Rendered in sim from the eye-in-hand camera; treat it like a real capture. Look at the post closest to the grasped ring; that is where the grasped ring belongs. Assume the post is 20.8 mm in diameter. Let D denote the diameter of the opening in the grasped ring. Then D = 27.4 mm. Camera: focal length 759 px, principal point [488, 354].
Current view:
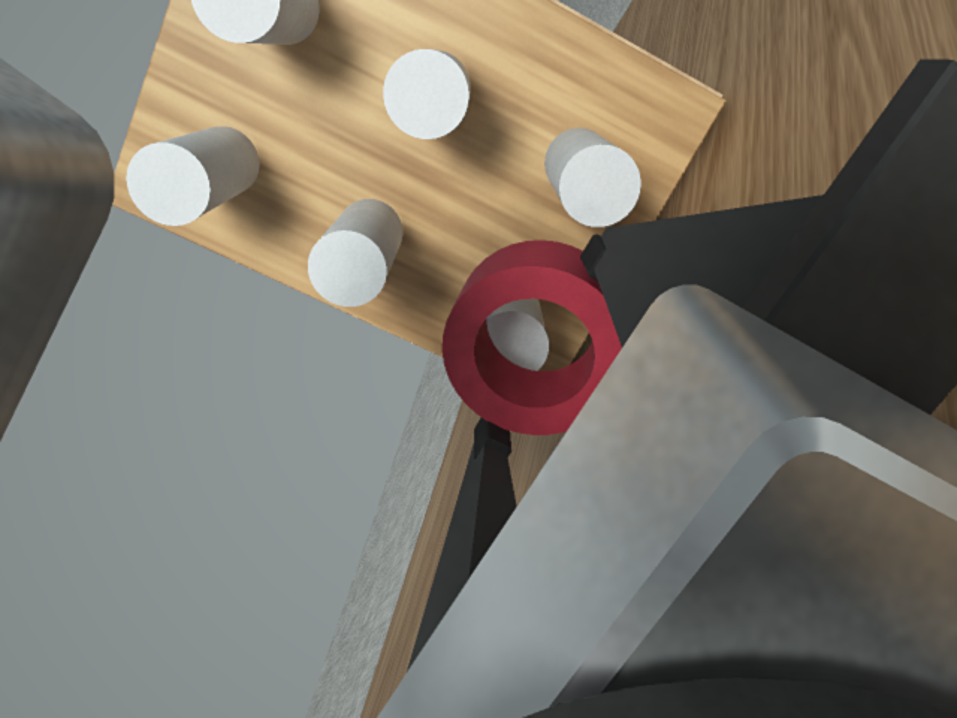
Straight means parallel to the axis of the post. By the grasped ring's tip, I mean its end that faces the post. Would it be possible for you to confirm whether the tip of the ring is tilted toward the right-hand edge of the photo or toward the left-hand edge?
It is tilted toward the right-hand edge.
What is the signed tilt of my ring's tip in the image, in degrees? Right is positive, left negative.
10°
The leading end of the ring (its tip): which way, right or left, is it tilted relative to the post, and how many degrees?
Right, 10°
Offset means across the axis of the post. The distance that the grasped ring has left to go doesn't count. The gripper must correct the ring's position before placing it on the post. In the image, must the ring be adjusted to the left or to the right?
To the left
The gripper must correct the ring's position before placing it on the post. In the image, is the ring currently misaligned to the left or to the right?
To the right
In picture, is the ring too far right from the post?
Yes
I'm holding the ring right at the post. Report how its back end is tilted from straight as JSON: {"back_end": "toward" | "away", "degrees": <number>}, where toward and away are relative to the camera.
{"back_end": "away", "degrees": 3}
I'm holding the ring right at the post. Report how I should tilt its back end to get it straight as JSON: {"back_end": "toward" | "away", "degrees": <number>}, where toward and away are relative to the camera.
{"back_end": "toward", "degrees": 3}
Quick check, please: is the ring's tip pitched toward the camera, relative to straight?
Yes
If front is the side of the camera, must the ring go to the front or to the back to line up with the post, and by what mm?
To the back, 12 mm.
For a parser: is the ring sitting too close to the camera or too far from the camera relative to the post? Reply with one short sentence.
It is too close to the camera.
